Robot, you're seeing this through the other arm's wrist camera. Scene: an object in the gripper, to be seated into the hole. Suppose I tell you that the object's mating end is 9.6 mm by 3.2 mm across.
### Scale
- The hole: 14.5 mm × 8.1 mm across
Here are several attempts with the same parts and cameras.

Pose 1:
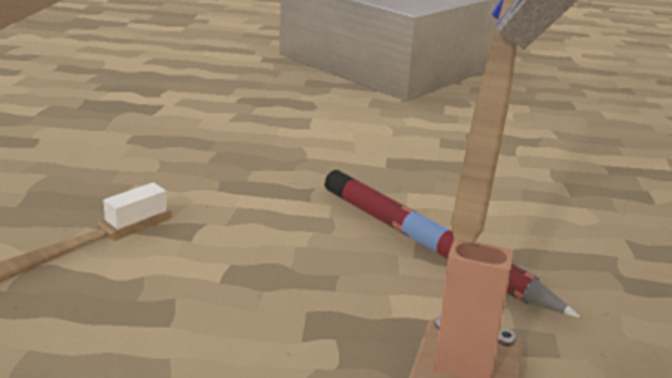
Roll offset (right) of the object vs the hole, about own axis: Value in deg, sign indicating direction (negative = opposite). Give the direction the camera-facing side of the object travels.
-15
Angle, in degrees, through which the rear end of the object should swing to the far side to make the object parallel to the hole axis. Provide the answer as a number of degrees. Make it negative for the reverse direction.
-29
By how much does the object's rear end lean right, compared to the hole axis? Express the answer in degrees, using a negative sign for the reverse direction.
4
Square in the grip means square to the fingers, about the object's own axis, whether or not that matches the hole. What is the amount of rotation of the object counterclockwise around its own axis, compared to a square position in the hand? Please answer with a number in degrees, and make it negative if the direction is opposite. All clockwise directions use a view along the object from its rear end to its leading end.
-31
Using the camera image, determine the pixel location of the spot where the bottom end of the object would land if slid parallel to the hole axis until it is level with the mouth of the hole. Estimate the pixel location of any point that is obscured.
[462, 249]
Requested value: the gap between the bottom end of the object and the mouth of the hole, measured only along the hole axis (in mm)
3 mm

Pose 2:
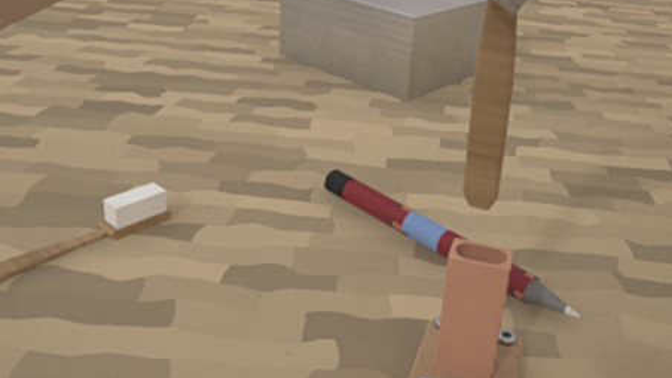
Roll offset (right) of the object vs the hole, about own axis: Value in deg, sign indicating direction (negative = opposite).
-2
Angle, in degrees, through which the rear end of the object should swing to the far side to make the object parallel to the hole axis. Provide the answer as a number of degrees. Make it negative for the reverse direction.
8
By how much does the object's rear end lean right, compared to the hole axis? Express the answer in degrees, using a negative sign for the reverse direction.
-1
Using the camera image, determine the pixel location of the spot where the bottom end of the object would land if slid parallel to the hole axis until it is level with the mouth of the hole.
[472, 251]
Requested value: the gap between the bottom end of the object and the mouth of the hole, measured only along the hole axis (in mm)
14 mm

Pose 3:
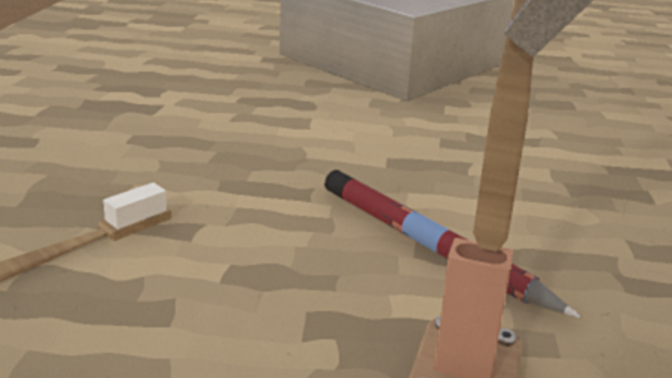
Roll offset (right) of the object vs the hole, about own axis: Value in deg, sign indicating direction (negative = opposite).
0
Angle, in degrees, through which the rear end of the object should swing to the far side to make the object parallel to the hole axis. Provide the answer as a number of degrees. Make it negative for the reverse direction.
0
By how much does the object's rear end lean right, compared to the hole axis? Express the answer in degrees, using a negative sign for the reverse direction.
0
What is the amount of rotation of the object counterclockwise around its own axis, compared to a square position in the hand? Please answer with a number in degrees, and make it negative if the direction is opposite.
0
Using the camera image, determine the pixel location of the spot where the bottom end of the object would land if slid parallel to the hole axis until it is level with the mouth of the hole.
[487, 255]
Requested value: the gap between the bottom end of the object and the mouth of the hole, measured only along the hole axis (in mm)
2 mm

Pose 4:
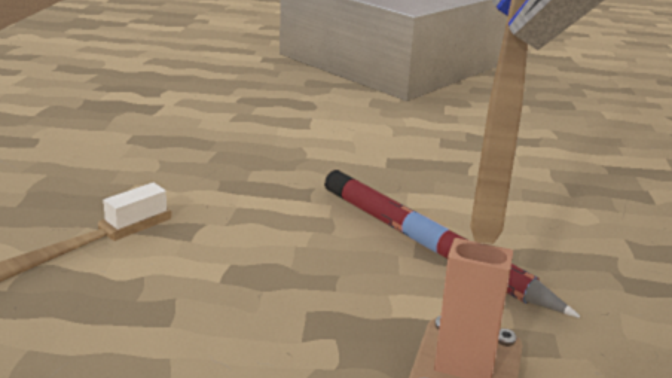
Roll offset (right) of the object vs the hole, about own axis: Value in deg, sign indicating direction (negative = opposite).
22
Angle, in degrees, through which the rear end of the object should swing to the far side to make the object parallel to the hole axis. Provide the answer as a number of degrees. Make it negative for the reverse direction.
-19
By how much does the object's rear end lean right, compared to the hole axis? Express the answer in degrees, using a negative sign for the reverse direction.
0
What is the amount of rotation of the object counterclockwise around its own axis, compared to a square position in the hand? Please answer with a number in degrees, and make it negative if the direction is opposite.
-2
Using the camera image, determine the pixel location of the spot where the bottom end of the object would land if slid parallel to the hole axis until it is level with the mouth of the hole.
[484, 244]
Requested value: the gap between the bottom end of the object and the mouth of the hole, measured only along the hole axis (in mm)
1 mm

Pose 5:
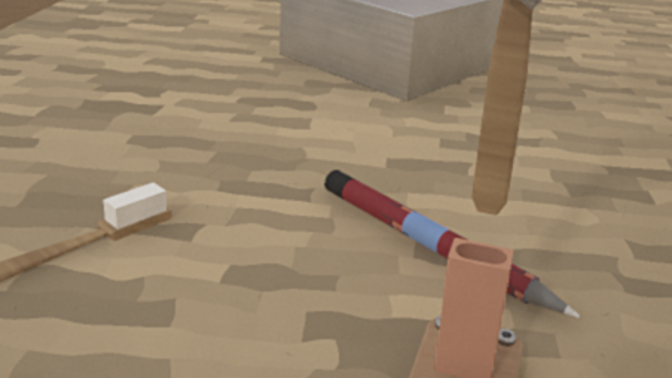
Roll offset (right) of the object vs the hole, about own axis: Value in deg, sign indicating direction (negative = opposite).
0
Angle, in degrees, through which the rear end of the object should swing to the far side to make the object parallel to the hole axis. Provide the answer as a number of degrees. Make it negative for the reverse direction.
0
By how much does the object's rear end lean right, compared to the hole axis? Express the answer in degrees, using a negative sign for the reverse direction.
0
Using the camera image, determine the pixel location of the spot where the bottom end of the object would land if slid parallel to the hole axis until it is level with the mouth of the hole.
[481, 253]
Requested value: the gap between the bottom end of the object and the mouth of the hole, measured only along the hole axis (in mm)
13 mm

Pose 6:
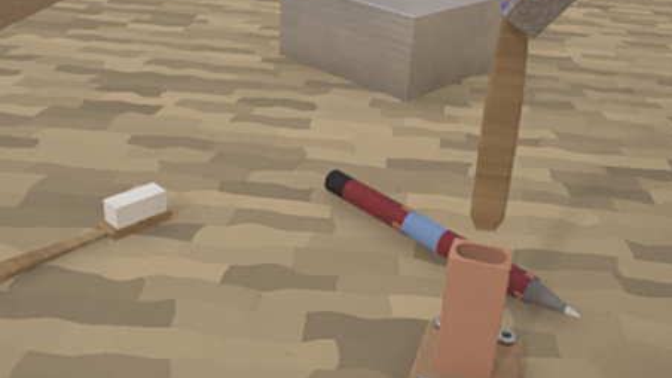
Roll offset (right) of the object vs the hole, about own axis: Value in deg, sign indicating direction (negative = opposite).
10
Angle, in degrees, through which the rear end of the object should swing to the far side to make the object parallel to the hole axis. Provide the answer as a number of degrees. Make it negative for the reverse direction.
2
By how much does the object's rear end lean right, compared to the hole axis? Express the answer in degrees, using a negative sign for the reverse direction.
0
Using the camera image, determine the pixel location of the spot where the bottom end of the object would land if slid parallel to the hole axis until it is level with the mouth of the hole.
[482, 248]
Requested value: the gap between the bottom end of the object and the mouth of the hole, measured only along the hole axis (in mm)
6 mm

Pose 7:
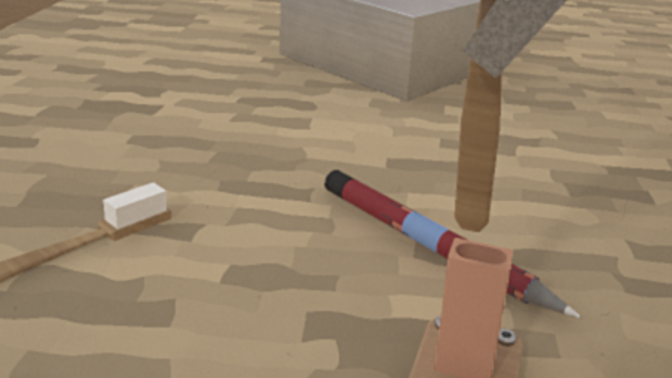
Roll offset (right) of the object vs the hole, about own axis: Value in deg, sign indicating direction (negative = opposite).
0
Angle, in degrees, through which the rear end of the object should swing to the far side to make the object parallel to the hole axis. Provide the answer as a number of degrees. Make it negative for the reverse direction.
20
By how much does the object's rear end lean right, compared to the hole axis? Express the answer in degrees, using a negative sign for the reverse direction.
-1
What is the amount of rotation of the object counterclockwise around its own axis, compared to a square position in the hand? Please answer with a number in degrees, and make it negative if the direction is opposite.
0
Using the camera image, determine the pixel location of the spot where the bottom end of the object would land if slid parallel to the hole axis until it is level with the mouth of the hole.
[468, 246]
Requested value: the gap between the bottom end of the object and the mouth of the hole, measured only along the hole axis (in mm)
6 mm

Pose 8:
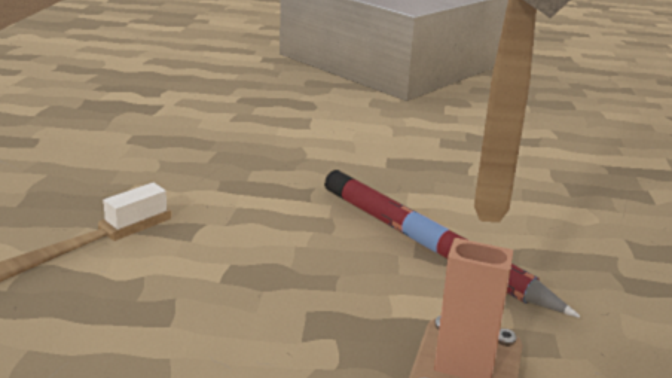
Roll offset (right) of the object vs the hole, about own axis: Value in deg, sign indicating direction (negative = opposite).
14
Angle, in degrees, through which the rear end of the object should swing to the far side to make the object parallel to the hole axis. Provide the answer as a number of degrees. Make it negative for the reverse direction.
0
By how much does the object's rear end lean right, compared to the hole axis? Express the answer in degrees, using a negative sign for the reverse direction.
0
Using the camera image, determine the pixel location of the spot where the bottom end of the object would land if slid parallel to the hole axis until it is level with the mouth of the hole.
[484, 256]
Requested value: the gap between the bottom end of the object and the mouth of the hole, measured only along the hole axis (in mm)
12 mm
